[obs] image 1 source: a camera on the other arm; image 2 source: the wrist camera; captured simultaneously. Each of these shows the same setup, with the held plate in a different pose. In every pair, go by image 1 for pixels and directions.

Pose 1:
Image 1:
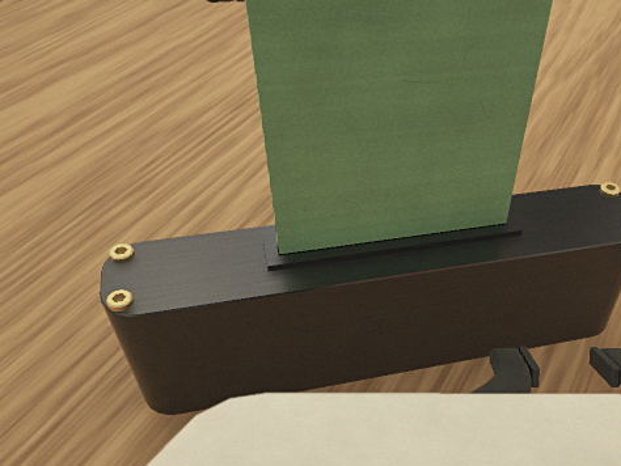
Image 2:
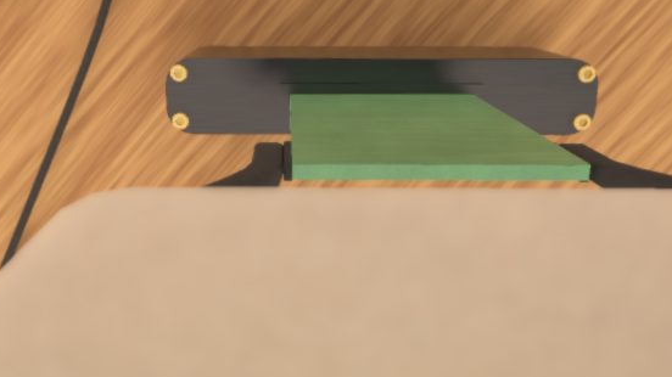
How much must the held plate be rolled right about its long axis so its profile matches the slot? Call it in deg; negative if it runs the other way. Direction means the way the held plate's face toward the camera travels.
0

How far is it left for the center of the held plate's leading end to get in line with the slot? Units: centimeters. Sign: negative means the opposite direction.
0.00

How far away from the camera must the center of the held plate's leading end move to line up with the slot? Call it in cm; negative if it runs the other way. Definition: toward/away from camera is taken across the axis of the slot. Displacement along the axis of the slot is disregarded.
0.00
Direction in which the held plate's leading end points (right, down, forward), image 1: [-0.06, 0.67, 0.74]

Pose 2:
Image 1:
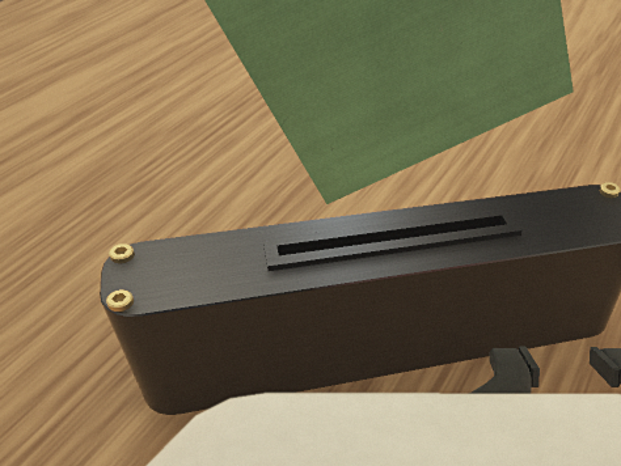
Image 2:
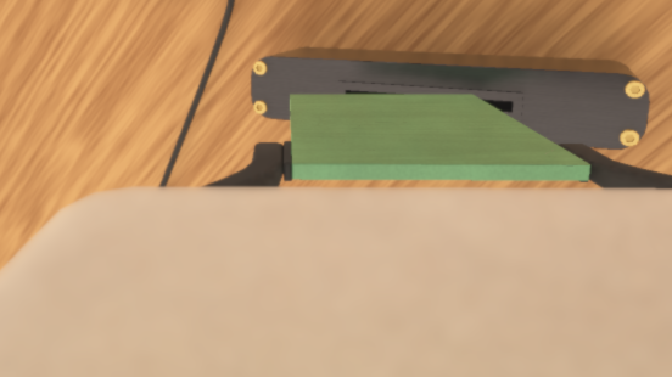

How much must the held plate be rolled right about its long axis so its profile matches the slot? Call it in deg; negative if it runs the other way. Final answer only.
0

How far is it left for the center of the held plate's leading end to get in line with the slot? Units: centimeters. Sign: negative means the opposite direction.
1.19

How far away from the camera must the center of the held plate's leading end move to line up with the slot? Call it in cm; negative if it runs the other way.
0.17
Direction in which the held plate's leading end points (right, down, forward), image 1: [0.30, 0.56, 0.77]

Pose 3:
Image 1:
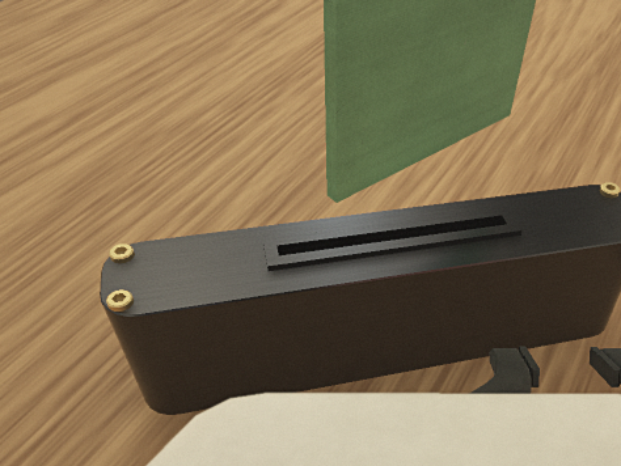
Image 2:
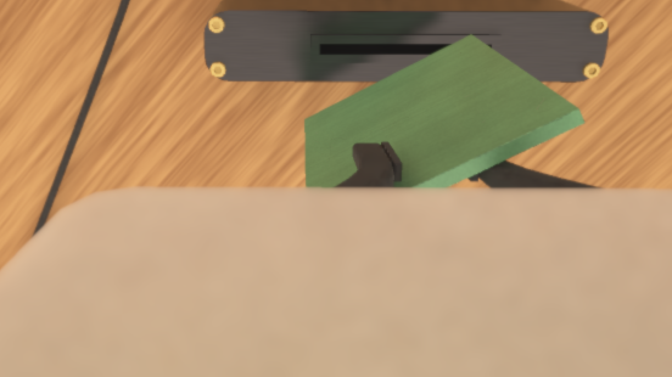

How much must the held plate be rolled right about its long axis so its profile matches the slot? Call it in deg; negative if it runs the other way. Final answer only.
-29

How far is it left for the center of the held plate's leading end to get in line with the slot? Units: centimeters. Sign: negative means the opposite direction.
0.74

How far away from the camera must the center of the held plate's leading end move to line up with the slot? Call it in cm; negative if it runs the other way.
-0.99
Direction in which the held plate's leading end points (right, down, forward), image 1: [-0.09, 0.66, 0.75]

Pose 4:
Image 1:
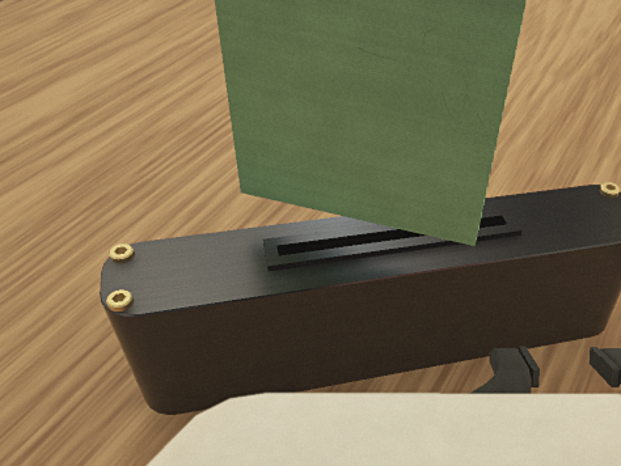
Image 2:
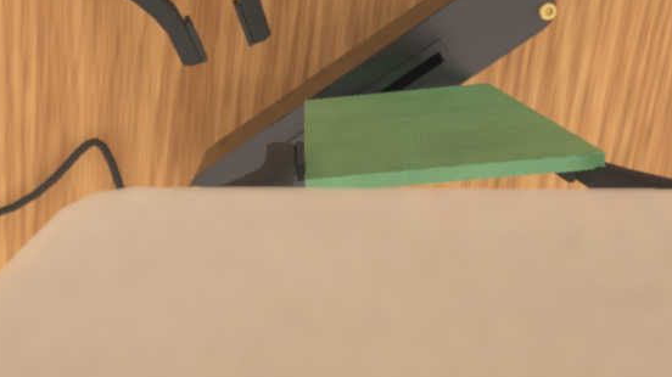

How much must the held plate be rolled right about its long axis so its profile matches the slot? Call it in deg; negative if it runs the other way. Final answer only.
29

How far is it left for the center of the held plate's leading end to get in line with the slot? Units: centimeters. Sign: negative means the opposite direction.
-1.11

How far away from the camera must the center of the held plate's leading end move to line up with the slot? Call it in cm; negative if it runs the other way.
0.16
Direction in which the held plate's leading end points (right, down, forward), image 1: [-0.09, 0.67, 0.73]

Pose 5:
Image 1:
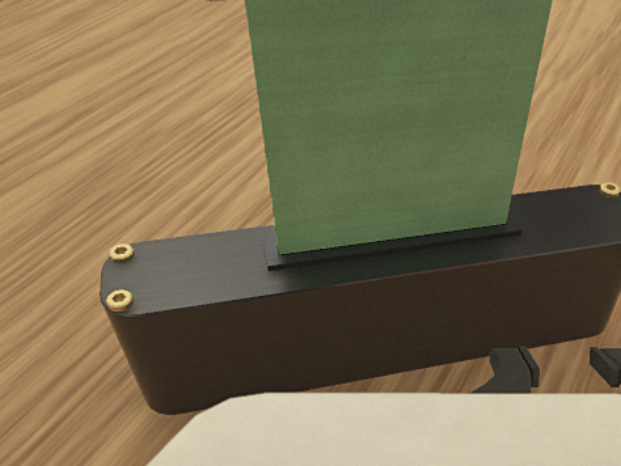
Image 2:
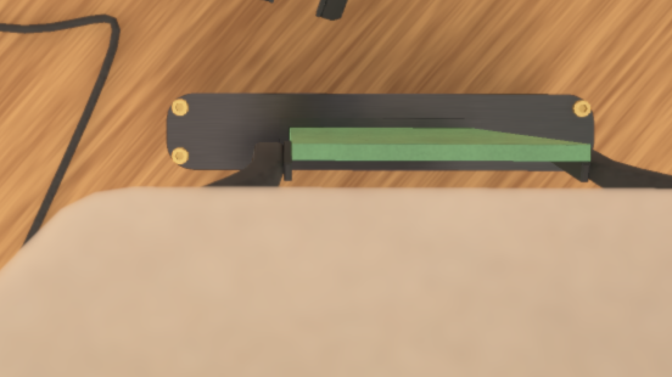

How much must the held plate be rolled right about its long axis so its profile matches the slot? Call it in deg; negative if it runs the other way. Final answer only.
0

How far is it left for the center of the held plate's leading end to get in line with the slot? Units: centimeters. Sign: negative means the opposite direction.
-0.01

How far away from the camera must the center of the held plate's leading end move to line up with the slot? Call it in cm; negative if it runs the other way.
0.03
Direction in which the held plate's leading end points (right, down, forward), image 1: [-0.06, 0.67, 0.74]
